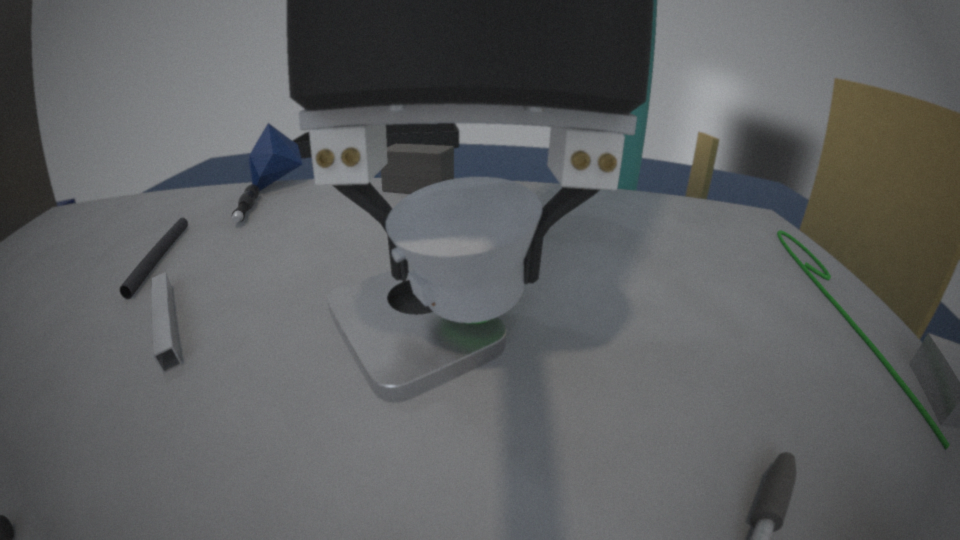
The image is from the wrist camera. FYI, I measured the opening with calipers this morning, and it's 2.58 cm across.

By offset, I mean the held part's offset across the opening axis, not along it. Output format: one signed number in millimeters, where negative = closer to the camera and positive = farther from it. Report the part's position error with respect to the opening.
-11.5
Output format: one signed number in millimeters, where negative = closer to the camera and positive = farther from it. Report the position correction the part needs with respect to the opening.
11.5
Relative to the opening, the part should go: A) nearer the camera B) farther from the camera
B
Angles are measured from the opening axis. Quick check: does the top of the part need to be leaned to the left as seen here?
No.
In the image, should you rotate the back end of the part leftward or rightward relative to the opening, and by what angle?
Rightward, 8°
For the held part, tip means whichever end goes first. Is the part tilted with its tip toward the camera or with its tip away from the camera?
It's tilted 7° with its tip away from the camera.
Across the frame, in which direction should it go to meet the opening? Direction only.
left
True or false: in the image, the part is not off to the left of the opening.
True
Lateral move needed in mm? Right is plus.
-22.1 mm
